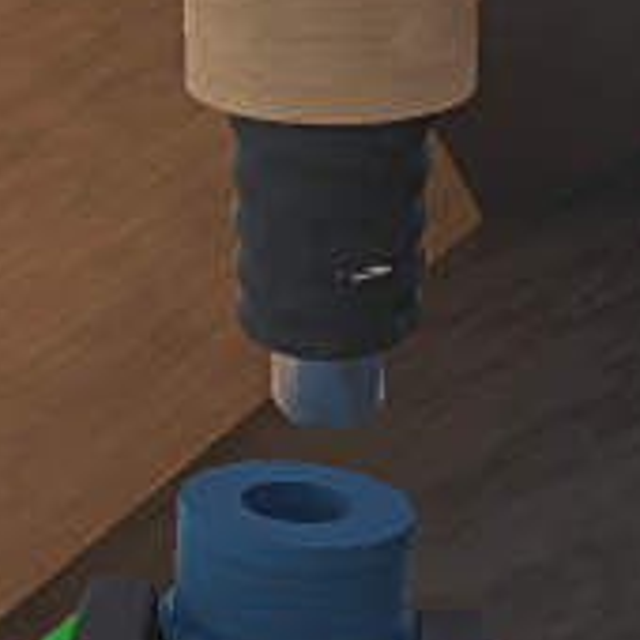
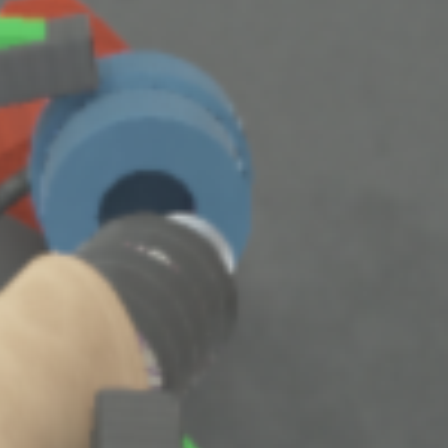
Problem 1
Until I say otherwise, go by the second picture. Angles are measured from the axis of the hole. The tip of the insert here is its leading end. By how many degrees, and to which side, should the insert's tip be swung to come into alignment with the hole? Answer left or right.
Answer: 21 degrees, left

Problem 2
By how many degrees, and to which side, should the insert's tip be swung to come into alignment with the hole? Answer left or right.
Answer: 21 degrees, left

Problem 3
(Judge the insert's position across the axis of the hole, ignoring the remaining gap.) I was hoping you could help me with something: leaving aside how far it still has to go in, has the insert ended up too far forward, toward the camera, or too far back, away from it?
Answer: back

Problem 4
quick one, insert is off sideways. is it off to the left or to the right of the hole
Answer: to the right

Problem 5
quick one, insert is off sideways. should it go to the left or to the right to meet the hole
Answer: to the left

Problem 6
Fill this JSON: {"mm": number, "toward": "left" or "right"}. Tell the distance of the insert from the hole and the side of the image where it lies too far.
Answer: {"mm": 3, "toward": "right"}

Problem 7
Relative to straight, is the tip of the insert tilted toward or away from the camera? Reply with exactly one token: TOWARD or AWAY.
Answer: AWAY

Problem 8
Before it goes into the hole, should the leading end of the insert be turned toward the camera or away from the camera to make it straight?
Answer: toward

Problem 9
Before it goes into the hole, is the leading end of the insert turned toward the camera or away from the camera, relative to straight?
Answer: away
